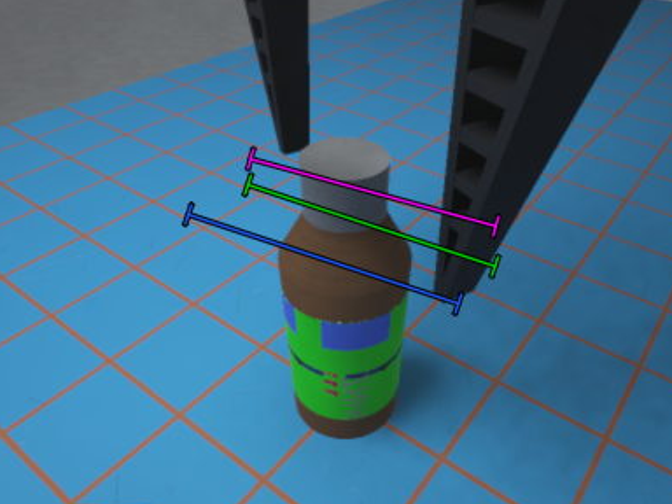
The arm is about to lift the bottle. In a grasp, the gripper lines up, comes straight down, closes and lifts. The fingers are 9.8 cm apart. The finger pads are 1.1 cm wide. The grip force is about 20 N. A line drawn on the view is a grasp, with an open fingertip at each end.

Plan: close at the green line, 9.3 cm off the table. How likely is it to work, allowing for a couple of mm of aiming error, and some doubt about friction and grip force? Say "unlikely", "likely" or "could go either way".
likely
